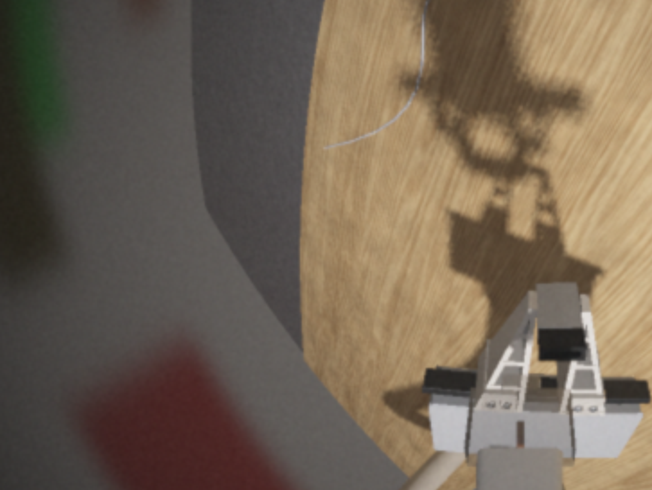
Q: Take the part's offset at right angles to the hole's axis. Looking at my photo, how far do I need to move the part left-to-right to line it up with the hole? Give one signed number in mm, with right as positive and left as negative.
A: +16 mm

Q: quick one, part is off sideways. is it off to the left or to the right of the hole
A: to the left
